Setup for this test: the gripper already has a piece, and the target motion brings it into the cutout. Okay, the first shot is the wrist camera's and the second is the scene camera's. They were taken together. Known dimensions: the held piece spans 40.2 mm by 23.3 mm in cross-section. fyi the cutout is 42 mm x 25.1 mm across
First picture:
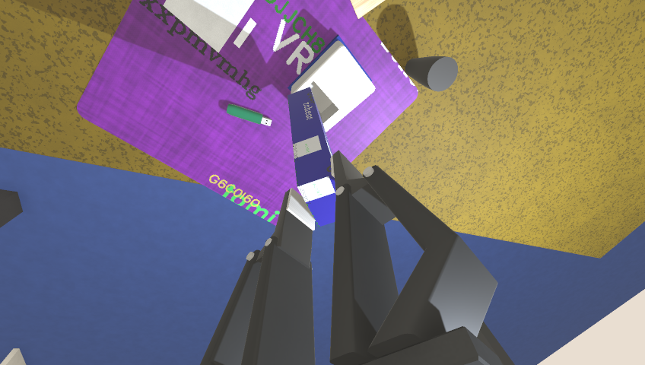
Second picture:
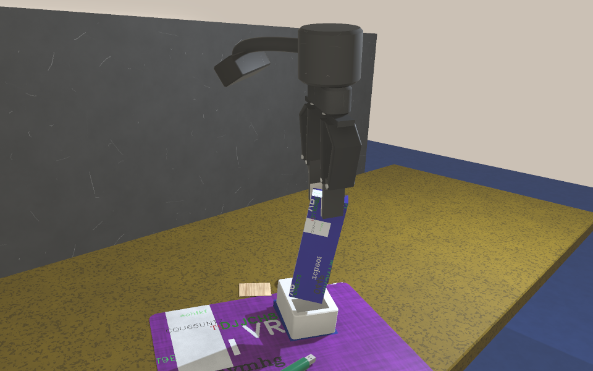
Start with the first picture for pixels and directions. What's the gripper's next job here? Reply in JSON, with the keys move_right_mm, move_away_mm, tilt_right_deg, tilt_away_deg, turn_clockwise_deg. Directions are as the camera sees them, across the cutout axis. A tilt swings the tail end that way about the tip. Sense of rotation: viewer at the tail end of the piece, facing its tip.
{"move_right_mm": 13.7, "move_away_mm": 3.0, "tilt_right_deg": -5, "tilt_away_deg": -5, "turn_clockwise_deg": -24}
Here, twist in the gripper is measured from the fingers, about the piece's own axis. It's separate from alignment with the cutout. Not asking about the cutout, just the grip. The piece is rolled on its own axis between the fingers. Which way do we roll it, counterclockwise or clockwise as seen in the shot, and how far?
Counterclockwise, 23.9°
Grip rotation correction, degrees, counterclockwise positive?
+23.9°
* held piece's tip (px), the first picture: (305, 109)
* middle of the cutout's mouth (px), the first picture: (318, 103)
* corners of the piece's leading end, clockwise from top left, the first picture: (287, 95), (310, 86), (322, 122), (302, 129)
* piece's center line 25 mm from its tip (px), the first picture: (308, 121)
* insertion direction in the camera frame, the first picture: [-0.06, -0.60, 0.80]
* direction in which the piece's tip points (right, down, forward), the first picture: [-0.15, -0.65, 0.74]
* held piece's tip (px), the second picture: (305, 294)
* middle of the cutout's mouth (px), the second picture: (310, 303)
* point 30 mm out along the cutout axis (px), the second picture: (312, 284)
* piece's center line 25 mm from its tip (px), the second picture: (310, 277)
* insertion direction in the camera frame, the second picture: [-0.09, 0.90, 0.42]
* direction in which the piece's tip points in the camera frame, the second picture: [-0.19, 0.91, 0.37]
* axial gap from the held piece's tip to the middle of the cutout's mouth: 23.1 mm
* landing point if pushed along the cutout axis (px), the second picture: (304, 309)
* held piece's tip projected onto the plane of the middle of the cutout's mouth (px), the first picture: (305, 101)
